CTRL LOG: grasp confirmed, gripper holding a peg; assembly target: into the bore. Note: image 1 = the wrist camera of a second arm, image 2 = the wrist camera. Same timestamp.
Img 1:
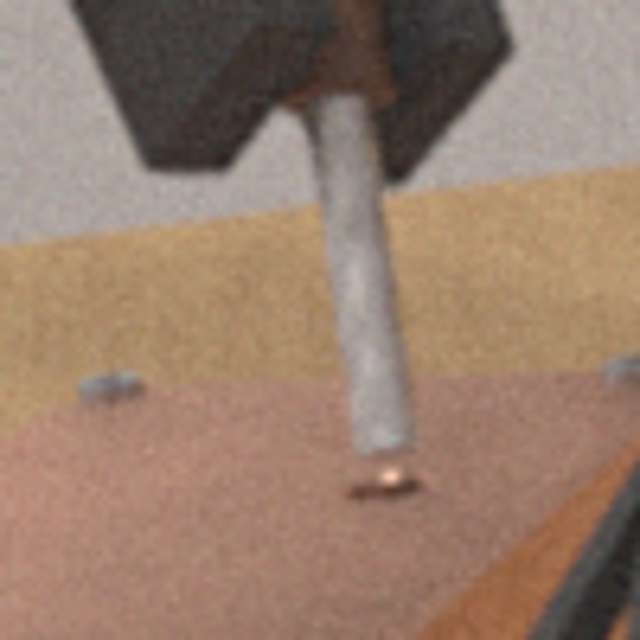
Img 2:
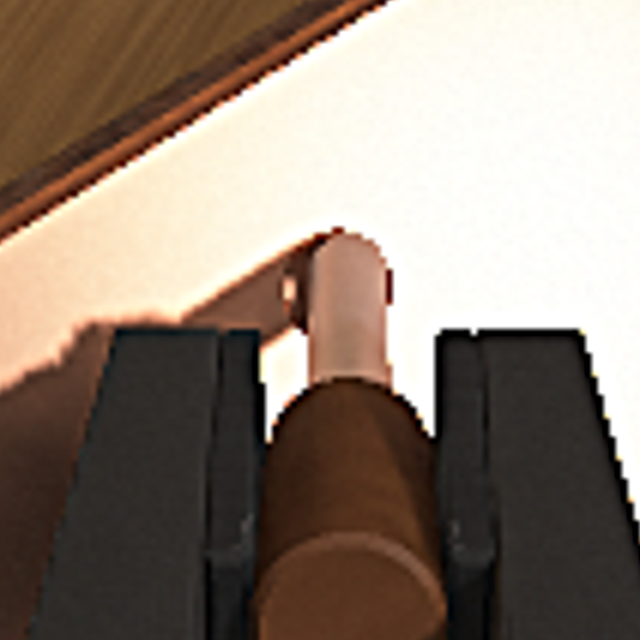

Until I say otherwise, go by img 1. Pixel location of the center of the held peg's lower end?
[389, 453]

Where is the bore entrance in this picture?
[385, 486]

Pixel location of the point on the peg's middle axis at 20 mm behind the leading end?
[355, 224]

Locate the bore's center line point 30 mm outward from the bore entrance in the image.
[334, 136]

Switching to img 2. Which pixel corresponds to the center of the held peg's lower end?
[348, 267]

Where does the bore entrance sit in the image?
[337, 287]

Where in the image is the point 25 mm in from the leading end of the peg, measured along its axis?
[348, 412]

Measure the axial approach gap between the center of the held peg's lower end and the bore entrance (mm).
3.1

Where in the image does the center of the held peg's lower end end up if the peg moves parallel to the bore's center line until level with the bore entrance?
[338, 267]

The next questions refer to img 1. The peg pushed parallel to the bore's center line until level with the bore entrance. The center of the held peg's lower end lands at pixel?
[394, 488]

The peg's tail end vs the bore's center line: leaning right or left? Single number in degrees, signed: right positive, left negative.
0

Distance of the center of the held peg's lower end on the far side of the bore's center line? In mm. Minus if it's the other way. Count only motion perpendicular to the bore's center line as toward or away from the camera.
-1.2

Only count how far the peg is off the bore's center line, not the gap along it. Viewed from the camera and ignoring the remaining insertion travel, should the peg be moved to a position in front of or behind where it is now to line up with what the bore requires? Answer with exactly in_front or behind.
behind

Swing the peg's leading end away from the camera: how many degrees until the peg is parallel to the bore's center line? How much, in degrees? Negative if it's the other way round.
24

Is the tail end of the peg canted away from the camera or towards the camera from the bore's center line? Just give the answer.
away

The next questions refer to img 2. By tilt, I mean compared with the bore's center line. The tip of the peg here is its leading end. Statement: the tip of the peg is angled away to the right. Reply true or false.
true
